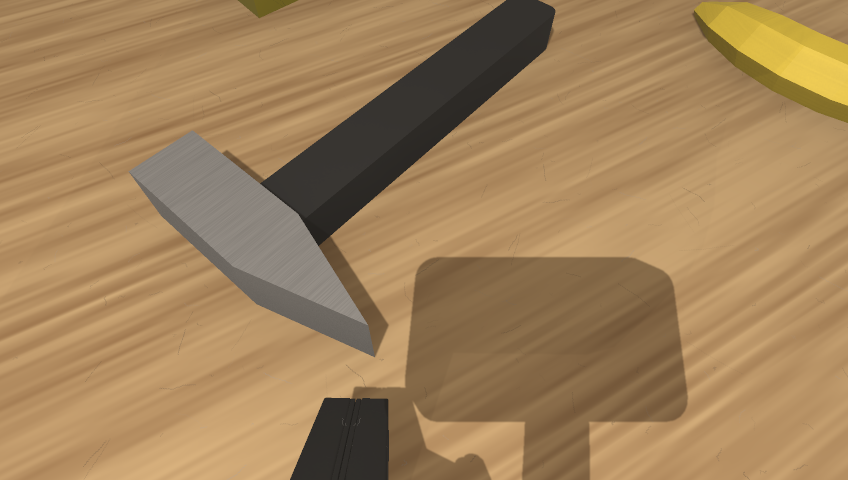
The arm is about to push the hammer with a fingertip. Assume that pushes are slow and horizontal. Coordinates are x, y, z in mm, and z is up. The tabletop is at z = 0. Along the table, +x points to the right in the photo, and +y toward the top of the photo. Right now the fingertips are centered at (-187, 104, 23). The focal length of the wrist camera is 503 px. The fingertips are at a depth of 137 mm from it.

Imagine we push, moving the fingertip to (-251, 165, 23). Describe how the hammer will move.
It slides along with almost no turn.

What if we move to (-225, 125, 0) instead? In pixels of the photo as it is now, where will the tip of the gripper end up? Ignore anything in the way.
(253, 373)

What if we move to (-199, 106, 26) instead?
(311, 413)

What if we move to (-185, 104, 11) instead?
(368, 434)
